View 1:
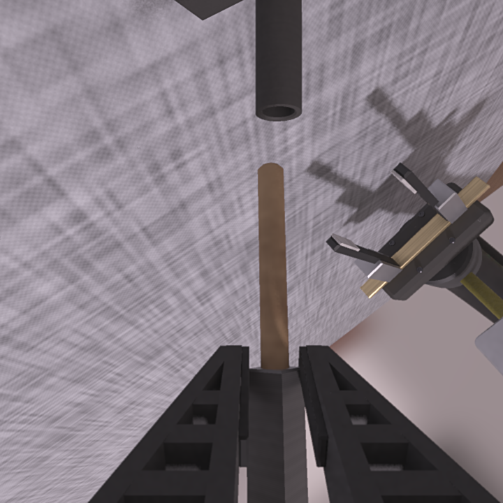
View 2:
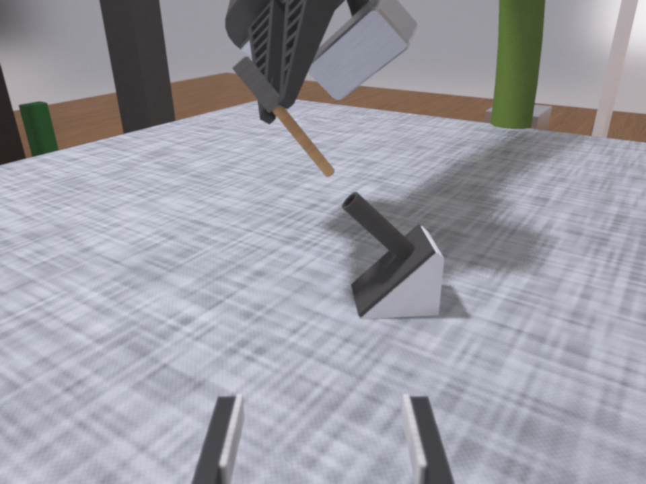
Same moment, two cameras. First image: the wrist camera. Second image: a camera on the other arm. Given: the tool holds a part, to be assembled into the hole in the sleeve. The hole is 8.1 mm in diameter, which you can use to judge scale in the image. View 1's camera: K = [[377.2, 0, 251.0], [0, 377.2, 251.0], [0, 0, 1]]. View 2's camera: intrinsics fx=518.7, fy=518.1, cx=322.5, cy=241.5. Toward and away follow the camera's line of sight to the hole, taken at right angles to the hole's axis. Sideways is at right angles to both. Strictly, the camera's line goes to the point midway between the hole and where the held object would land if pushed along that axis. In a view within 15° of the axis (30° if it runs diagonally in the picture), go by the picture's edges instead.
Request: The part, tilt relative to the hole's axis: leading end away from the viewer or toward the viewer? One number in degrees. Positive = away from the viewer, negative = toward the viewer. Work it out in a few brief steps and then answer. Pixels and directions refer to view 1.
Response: If it were straight, the part would be seen about 77° from end-on
It's seen about 67° from end-on
Its rear end leans 77 - 67 = 10° toward the viewer, so its leading end points away from the viewer
Final answer: 10
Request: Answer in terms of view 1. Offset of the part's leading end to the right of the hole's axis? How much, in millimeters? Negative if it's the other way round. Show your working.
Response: Leading end at (270, 166), hole at (278, 113)
Gap along the axis ≈ 14.7 mm
Pushed straight in, it lands at (270, 102)
Its miss has a component of 8.1 px to the left
Scale that way ≈ 4.21 px/mm
Offset = 8.1 / 4.21 = 1.9 mm
Final answer: -1.9
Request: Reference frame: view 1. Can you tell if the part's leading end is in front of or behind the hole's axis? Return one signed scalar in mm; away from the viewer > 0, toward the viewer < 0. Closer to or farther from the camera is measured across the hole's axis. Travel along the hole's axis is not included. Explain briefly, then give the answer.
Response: View 1: leading end at (270, 166), hole at (278, 113)
View 2: leading end at (331, 174), hole at (349, 200)
Let g be the gap along the axis, d the offset away from view 1's camera, and s the offset to the right in view 1
s ≈ -1.9 mm
In view 1 it looks 11.3 mm out along the axis: 0.94 g + 0.35 d = 11.3
In view 2 it looks -3.4 mm across the axis (down is positive): 0.69 d - 0.73 s = -3.4
Solving: g = 14.6 mm, d = -6.9 mm
Final answer: -6.9
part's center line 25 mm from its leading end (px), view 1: (272, 274)
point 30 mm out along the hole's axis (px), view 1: (278, 234)
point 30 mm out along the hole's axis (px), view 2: (308, 162)
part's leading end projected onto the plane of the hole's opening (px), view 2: (350, 192)
